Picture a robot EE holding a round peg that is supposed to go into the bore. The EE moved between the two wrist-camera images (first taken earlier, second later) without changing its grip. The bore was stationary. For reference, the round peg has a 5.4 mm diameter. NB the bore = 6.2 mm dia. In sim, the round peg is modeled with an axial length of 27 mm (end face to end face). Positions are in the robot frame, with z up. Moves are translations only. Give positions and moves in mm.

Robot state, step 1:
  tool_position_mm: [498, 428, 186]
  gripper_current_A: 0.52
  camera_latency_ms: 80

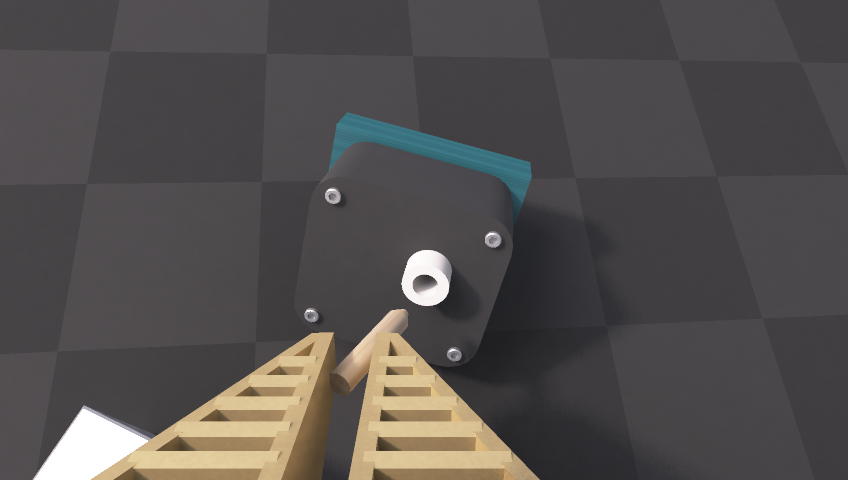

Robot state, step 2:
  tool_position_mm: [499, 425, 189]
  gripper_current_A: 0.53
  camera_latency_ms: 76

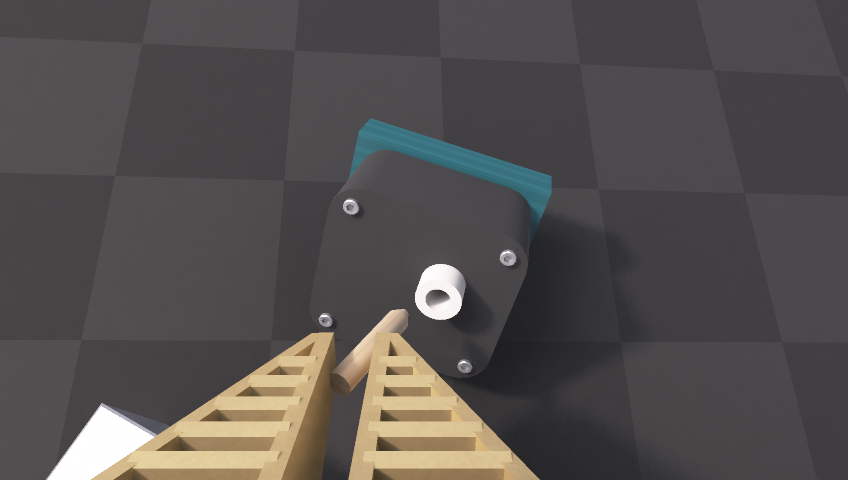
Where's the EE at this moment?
[499, 425, 189]

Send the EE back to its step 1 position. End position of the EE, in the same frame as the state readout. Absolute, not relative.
[498, 428, 186]
